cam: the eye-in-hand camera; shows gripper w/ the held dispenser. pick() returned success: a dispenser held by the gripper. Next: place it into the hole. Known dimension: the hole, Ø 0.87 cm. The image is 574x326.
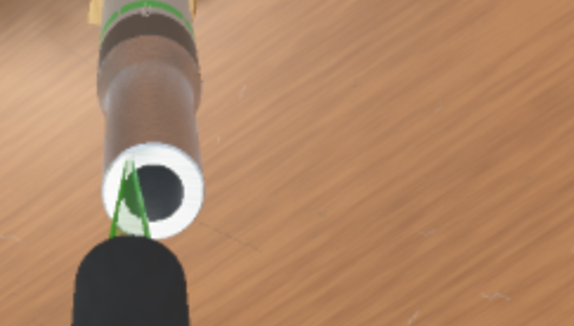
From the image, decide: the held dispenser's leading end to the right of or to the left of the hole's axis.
Left
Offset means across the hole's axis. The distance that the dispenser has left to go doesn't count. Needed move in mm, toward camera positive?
-5.2 mm
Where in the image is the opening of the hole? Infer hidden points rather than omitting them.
[153, 192]
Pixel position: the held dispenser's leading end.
[129, 163]
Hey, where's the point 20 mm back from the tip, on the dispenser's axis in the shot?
[129, 220]
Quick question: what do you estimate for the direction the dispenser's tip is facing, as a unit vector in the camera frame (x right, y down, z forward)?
[0.00, -0.24, 0.97]
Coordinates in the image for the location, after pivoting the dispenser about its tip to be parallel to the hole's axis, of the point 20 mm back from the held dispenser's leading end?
[129, 220]
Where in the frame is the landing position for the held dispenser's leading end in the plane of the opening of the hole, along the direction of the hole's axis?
[129, 158]
